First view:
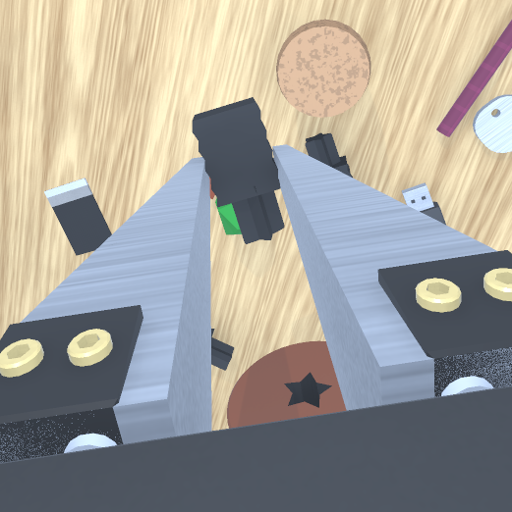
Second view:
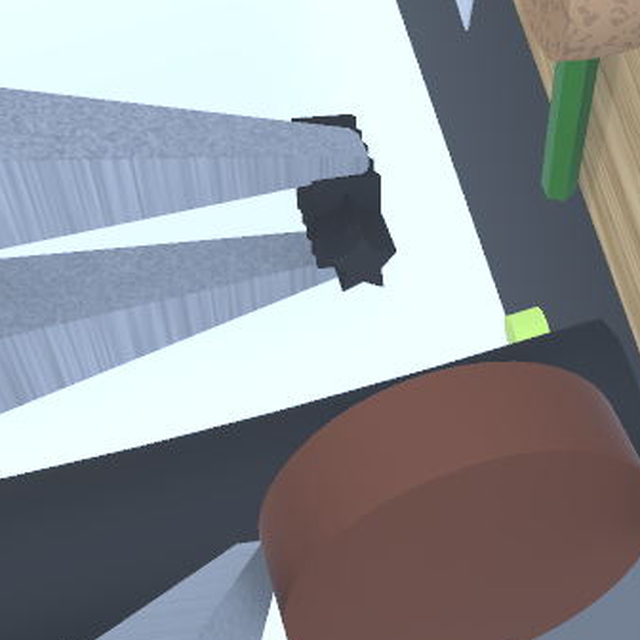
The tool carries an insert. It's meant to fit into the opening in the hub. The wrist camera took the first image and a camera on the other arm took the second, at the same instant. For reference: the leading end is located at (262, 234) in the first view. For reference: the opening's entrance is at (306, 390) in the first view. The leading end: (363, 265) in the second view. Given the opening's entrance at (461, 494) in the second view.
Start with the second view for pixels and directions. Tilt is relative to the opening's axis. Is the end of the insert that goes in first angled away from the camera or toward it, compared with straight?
toward
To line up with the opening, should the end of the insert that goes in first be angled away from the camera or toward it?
away
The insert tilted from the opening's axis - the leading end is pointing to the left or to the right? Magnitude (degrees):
left, 1°
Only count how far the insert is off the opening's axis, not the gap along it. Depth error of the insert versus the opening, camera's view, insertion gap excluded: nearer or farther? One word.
farther
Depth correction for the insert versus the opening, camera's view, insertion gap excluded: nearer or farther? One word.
nearer
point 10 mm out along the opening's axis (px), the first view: (302, 367)
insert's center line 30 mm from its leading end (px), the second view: (334, 185)
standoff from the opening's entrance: 63.2 mm
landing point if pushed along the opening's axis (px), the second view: (464, 511)
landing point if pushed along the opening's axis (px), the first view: (292, 391)
